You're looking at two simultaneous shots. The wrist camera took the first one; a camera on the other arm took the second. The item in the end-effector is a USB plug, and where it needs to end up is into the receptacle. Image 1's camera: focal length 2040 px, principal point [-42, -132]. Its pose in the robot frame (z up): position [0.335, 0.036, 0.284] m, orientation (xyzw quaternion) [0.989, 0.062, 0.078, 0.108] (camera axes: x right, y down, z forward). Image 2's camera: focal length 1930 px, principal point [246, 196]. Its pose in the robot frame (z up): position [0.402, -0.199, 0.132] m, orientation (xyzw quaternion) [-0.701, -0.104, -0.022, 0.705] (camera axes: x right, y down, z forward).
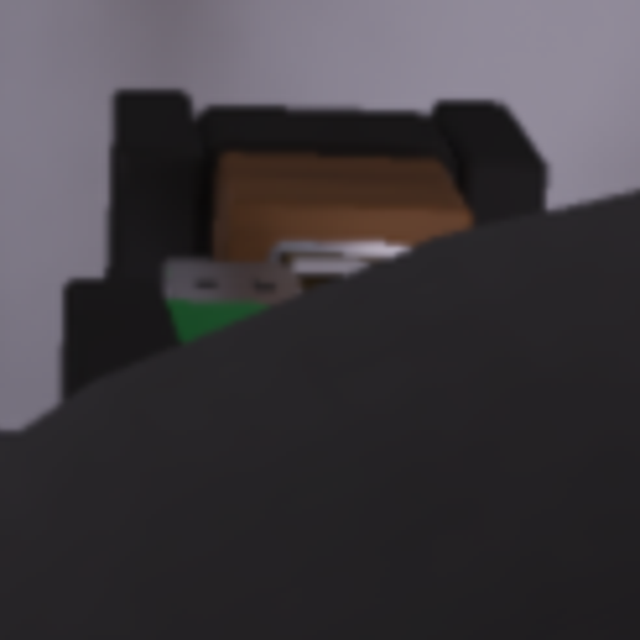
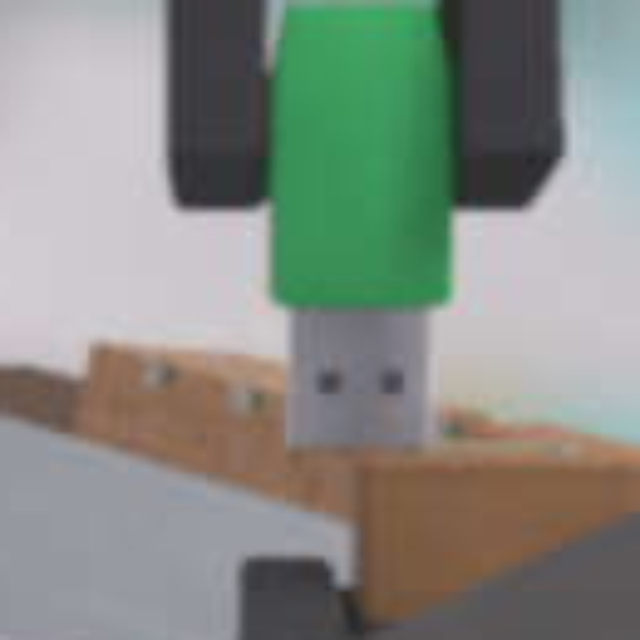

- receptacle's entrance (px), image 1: [346, 279]
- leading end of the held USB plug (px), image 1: [228, 283]
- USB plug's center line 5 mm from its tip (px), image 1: [233, 305]
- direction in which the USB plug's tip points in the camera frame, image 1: [0.04, -0.20, 0.98]
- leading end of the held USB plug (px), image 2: [358, 447]
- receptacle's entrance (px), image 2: [488, 448]
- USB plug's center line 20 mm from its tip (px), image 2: [358, 209]
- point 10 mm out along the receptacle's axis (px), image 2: [488, 330]
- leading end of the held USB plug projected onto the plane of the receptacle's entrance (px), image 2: [358, 449]
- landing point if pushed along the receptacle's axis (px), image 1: [228, 282]
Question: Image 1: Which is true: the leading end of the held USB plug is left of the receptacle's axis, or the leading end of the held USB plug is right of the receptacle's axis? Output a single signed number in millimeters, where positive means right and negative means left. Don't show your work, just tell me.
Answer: -10.6
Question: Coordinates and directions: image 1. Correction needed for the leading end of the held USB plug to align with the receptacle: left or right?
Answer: right
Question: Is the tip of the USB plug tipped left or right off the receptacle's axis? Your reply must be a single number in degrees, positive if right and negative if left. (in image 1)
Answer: 0.0
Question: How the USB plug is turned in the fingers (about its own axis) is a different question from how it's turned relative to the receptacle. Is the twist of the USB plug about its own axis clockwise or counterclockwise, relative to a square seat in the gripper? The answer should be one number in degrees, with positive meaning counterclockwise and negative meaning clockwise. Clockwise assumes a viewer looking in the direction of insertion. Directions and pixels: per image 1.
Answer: 0.0
